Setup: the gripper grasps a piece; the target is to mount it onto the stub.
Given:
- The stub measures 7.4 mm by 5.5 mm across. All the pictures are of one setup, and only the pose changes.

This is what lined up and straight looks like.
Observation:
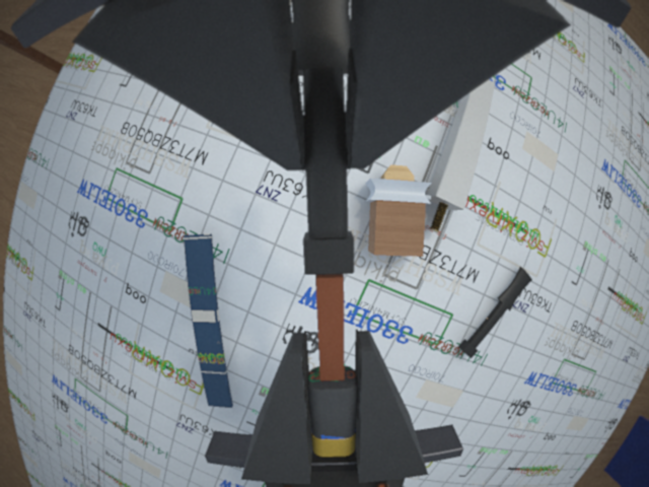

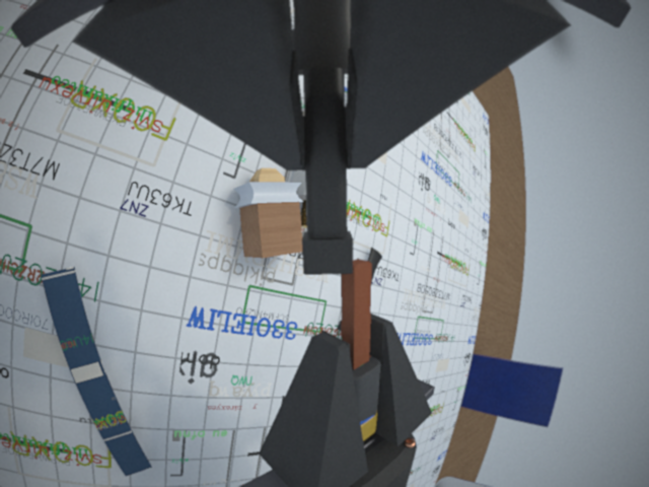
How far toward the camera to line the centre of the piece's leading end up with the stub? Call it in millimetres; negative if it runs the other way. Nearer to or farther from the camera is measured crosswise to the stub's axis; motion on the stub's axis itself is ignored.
-6.1
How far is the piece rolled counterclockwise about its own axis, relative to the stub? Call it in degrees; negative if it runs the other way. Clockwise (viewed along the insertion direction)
-41
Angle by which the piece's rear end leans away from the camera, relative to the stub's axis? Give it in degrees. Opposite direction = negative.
0
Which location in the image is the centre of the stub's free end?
(356, 261)

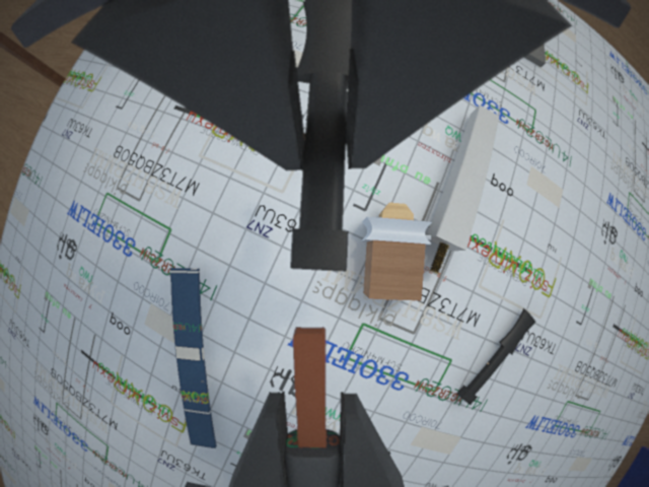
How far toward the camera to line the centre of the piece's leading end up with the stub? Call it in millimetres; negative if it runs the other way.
5.8
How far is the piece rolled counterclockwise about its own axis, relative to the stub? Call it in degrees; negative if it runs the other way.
0
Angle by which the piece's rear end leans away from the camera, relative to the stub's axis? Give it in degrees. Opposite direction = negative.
11
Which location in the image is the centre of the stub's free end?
(309, 330)

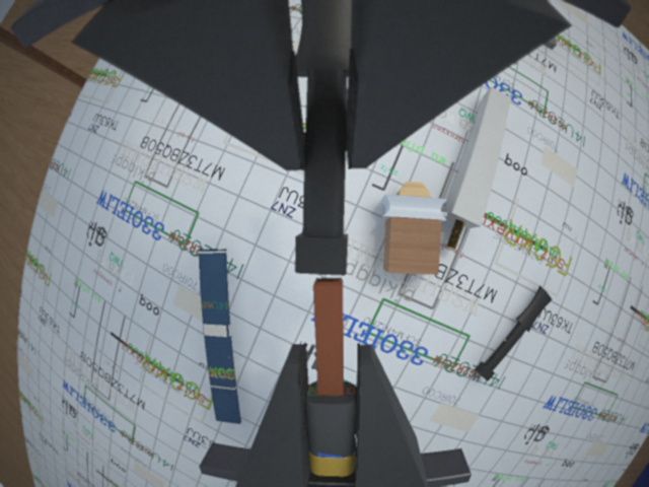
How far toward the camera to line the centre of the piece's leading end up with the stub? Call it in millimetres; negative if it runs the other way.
0.4
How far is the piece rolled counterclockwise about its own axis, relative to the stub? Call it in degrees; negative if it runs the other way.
0
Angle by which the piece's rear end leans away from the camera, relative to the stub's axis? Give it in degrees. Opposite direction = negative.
1
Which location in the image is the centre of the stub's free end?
(328, 279)
